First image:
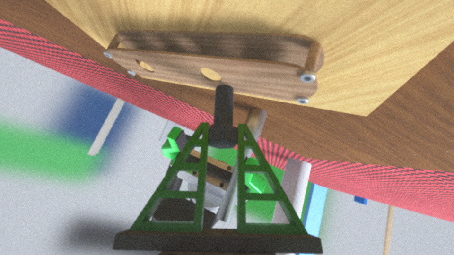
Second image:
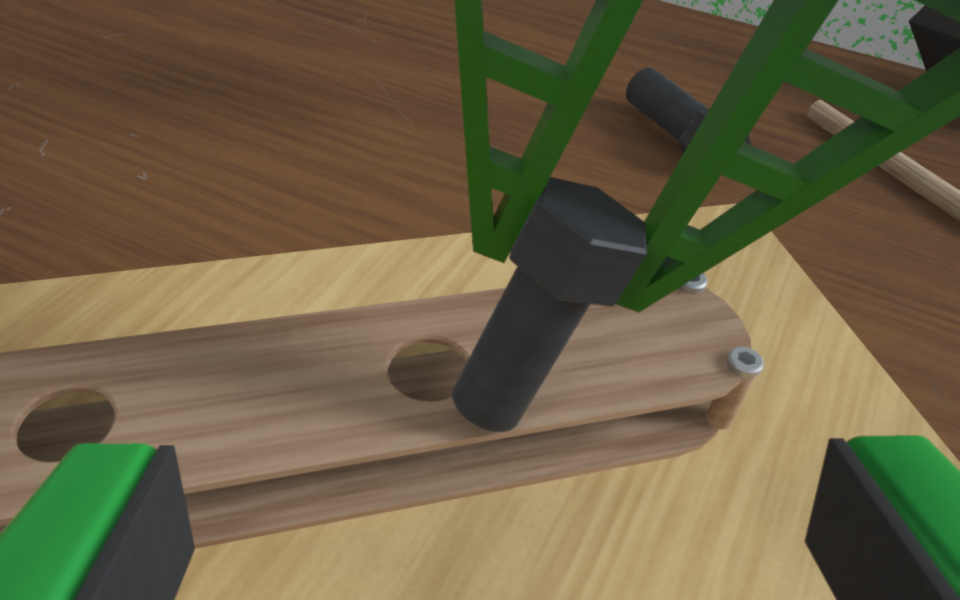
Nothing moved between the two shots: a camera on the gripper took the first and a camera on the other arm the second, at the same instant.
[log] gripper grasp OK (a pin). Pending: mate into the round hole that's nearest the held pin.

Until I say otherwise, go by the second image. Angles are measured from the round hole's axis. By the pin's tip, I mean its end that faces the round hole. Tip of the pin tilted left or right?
Left
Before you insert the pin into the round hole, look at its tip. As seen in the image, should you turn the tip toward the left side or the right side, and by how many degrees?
The right side, 18 degrees
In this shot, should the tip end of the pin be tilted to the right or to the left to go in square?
It should be tilted to the right.
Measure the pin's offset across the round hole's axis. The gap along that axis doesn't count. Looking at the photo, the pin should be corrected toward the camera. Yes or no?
No
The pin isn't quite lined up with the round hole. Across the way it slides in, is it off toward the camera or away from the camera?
toward
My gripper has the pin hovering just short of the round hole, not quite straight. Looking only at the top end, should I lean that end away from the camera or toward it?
Toward the camera.
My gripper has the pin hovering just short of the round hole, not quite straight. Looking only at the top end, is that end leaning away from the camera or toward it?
Away from the camera.
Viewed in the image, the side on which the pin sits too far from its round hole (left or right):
Right
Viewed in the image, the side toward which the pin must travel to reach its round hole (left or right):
Left
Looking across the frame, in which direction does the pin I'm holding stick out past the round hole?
To the right.
